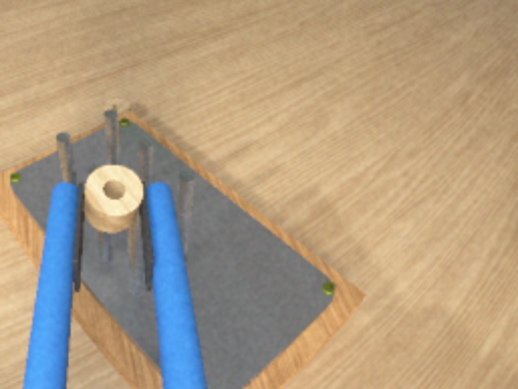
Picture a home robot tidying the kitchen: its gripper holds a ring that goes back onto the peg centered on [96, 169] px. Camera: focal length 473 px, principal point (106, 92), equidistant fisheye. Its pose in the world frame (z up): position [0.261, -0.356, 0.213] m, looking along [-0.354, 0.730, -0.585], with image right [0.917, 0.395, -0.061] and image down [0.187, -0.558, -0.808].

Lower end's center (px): (110, 208)
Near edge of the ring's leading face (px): (112, 233)
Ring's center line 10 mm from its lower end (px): (113, 194)
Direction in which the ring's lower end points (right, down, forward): [-0.09, 0.65, 0.76]
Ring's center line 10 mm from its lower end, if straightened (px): (108, 188)
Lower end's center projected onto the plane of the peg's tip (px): (111, 219)
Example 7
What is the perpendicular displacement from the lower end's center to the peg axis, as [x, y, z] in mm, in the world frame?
[-14.6, 19.9, 0.0]
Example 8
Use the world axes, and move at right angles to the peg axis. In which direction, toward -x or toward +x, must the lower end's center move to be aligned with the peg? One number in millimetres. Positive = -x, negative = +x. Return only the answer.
15
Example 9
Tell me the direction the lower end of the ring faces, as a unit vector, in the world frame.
[-0.23, 0.16, -0.96]
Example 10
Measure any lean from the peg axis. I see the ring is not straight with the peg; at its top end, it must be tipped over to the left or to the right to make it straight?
It must be tipped to the left.
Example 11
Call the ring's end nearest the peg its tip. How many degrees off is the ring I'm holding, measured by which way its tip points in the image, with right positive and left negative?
-7°
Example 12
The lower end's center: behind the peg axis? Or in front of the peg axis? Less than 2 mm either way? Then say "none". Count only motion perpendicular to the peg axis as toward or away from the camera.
In front
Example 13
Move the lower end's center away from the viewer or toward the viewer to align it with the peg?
Away
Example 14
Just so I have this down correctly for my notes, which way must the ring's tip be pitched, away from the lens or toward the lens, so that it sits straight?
Toward
